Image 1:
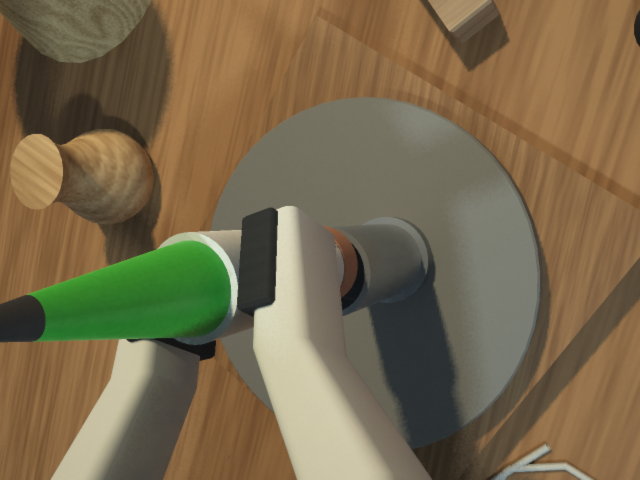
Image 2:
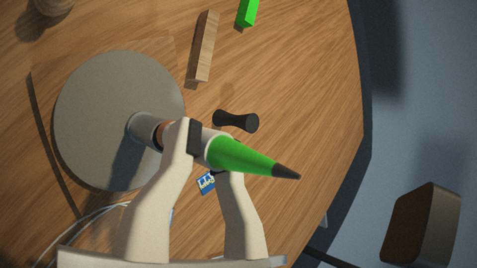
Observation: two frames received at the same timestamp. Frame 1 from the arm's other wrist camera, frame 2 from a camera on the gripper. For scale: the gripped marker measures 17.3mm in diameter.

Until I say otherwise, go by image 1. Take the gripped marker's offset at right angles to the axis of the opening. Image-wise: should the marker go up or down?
Down
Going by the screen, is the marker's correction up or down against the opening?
The correction is down on the screen.
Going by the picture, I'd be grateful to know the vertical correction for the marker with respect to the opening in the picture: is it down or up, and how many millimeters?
Down, 2 mm
